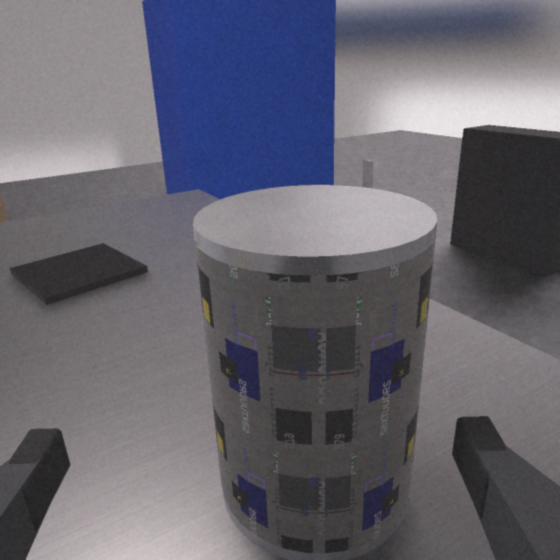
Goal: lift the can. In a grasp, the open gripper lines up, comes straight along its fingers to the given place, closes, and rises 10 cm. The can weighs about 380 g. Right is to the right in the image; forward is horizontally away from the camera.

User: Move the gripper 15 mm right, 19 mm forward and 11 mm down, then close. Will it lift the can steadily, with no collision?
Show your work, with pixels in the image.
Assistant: Open fingertips: (141, 429) and (477, 420)
Their height above the table: 44 mm
Way in: clear.
The fingers overlap it by 16 mm from their tips.
They meet a corner or a slope.
That's too steep for friction to hold.
Answer: No
